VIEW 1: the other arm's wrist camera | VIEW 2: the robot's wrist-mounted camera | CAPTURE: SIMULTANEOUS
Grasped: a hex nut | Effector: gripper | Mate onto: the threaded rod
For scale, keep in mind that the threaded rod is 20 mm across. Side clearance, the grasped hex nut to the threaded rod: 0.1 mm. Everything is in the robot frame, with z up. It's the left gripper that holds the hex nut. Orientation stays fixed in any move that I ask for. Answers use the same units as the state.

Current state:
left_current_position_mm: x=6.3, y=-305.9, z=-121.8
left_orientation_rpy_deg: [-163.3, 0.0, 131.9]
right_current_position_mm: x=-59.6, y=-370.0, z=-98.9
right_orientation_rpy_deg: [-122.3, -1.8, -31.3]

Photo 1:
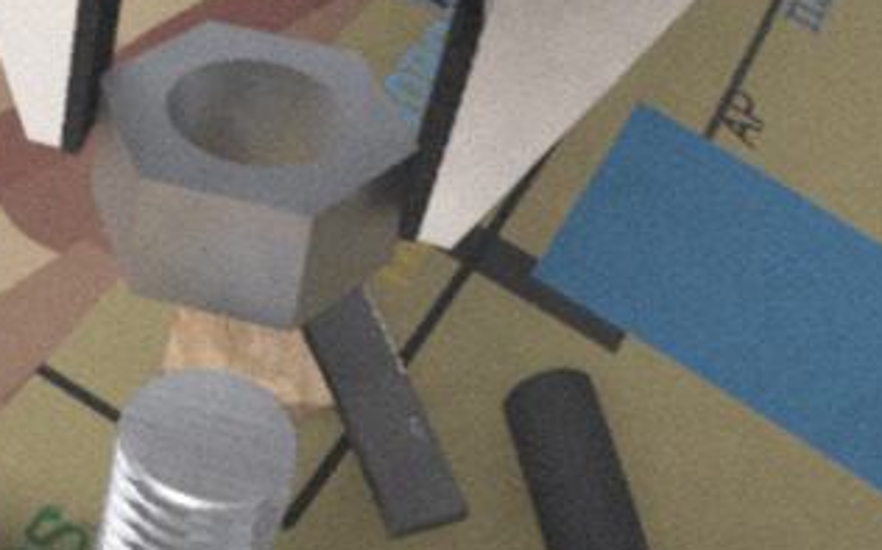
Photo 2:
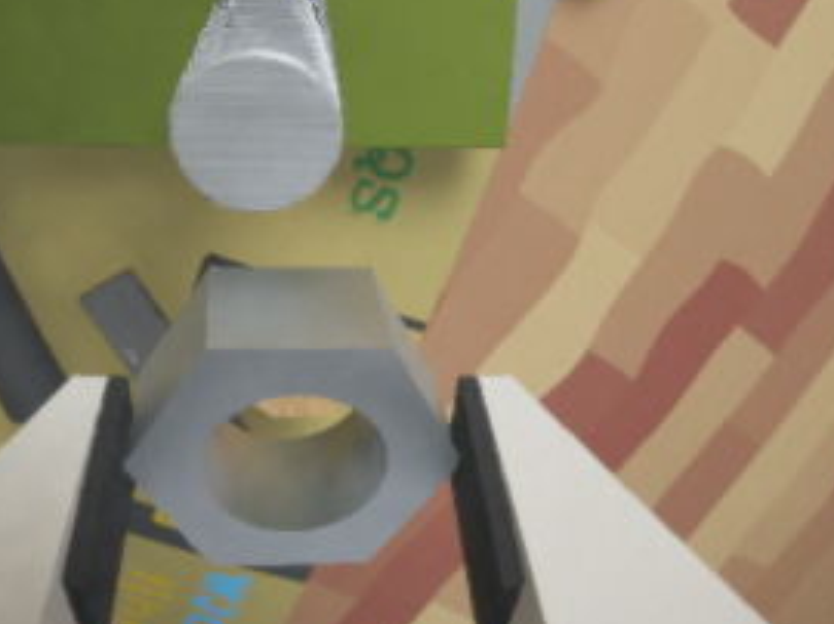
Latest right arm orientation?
[-122.3, -1.8, -31.3]
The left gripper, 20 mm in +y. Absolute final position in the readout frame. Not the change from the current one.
x=6.3, y=-285.9, z=-121.8
